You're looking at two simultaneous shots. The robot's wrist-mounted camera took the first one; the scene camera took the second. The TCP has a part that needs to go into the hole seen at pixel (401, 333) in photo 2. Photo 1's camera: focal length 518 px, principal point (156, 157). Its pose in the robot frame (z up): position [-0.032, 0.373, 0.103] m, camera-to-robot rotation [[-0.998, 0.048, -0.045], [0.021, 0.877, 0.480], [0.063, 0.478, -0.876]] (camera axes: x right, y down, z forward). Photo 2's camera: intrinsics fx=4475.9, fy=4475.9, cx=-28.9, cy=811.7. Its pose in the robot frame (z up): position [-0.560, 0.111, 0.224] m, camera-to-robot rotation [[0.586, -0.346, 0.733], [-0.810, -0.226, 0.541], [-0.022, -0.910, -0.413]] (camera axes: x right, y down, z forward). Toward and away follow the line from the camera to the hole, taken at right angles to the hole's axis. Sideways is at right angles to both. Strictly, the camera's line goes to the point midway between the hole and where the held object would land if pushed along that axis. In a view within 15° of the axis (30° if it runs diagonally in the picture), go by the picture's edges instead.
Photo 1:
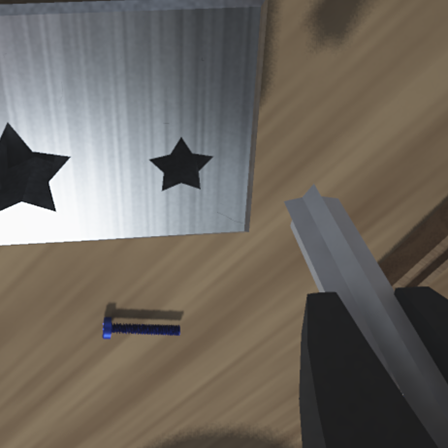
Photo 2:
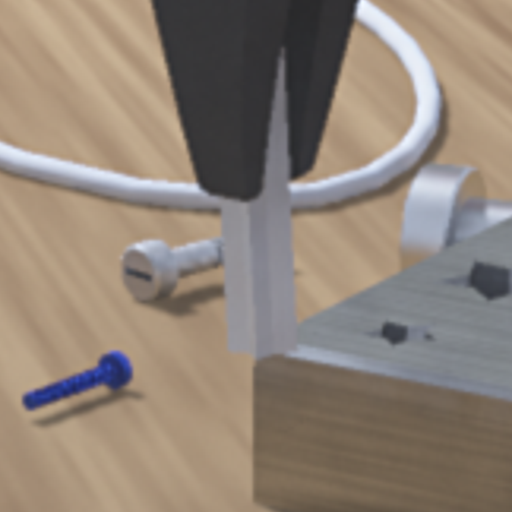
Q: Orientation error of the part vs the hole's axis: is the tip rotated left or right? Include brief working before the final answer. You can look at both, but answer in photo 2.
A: Tip at (266, 348)
10 mm back along its center line: (262, 278)
If it were straight, that would be at (266, 278)
The difference has a component of 4.1 px left
At about 7.34 px/mm, that's 4.1 / 7.34 = 0.6 mm
Its back end leans asin(0.6 / 10) = 3° that way, so its tip points right
=> right
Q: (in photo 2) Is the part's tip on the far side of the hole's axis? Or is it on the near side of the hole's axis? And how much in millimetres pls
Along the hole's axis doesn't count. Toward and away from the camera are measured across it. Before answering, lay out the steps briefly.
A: Photo 2: tip at (266, 348), hole at (401, 333)
Photo 1: tip at (309, 207), hole at (181, 167)
Let g be the gap along the axis, d the offset away from photo 2's camera, and s the offset to the right in photo 2
s ≈ -18.8 mm
In photo 2 it looks -2.3 mm out along the axis: 0.95 g + 0.31 d = -2.3
In photo 1 it looks 21.1 mm across the axis (right is positive): -0.93 d - 0.36 s = 21.1
Solving: g = 2.6 mm, d = -15.4 mm
=> 15.4 mm to the near side
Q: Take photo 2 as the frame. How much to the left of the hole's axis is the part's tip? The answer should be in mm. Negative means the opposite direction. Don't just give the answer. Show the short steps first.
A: Tip at (266, 348), hole at (401, 333)
Gap along the axis ≈ 2.8 mm
Pushed straight in, it lands at (265, 368)
Its miss has a component of 135.5 px left
Scale that way ≈ 7.21 px/mm
Offset = 135.5 / 7.21 = 18.8 mm
=> 18.8
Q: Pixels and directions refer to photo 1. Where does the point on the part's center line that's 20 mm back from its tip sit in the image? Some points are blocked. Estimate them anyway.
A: (352, 290)
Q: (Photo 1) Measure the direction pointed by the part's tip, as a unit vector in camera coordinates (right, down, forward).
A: [-0.07, -0.53, 0.84]
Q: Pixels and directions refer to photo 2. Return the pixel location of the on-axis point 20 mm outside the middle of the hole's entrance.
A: (404, 195)
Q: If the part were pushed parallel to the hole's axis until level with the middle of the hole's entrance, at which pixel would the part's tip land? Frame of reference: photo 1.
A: (304, 198)
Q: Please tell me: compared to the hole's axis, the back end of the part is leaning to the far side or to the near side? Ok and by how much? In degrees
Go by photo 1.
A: 3 deg to the far side
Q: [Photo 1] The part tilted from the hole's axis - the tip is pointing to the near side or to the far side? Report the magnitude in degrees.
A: 3 deg to the near side
